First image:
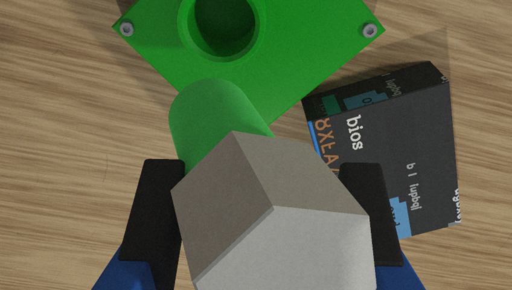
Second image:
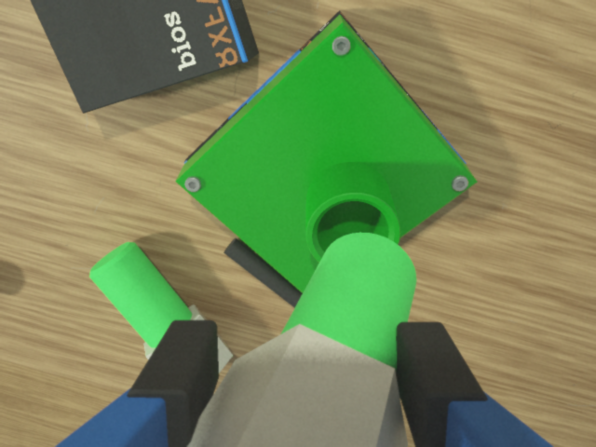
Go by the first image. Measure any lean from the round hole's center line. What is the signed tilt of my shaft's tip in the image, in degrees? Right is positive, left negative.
-16.7°
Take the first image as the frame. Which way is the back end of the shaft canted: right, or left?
It's canted right.
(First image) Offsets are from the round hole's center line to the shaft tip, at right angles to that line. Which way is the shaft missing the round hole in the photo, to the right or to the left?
It's missing it to the right.
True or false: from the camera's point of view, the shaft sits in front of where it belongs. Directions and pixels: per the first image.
False
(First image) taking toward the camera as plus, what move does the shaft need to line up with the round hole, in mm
+16.3 mm
